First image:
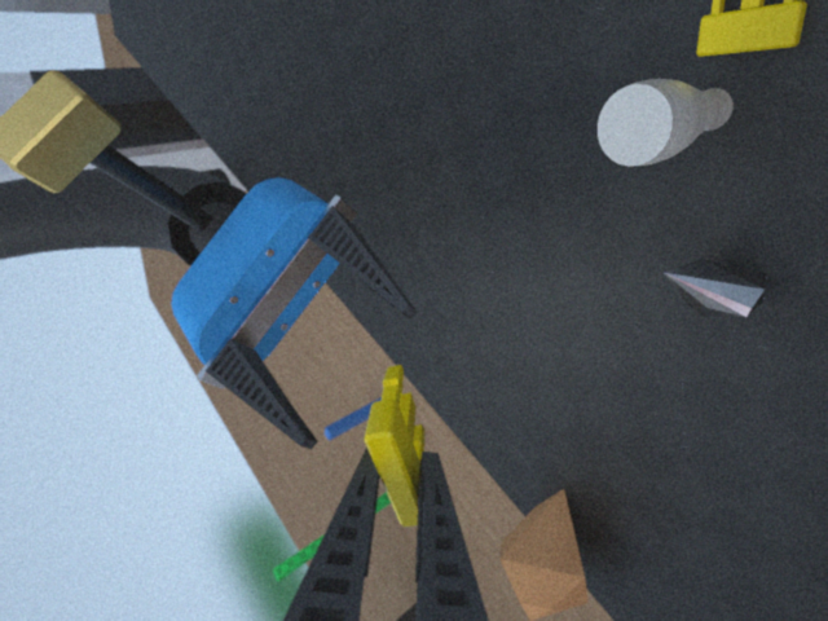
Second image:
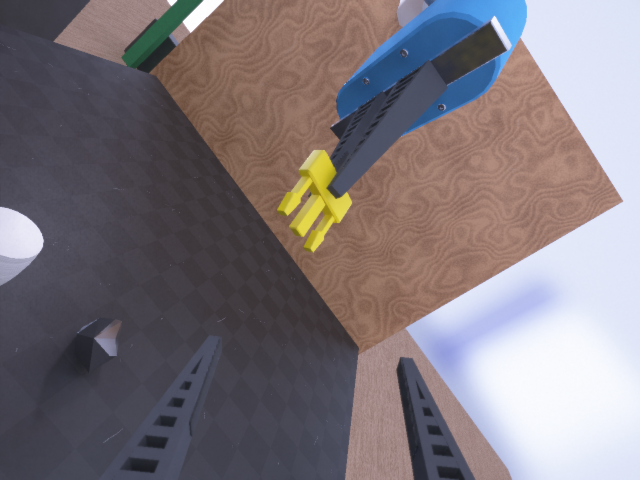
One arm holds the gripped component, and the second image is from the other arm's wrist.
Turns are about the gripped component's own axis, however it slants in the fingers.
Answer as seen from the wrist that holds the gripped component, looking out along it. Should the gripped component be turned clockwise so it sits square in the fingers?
yes
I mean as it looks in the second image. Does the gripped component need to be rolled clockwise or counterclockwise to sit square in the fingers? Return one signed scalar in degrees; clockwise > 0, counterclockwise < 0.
-23
